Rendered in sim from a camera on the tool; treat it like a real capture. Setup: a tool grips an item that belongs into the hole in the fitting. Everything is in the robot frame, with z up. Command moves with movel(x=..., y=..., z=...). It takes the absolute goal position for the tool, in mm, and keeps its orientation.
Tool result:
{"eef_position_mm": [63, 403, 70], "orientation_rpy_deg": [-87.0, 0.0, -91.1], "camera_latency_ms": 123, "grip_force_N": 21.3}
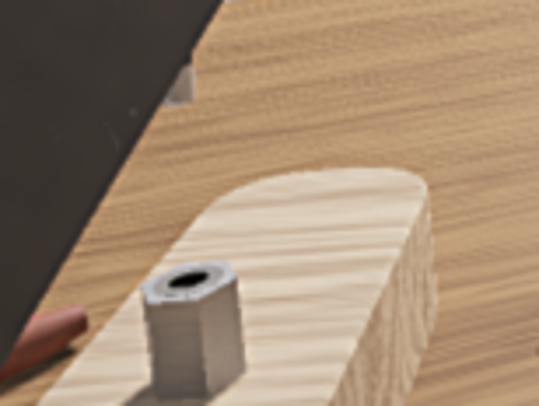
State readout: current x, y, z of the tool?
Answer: [63, 403, 70]
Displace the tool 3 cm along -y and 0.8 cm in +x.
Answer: movel(x=71, y=373, z=70)
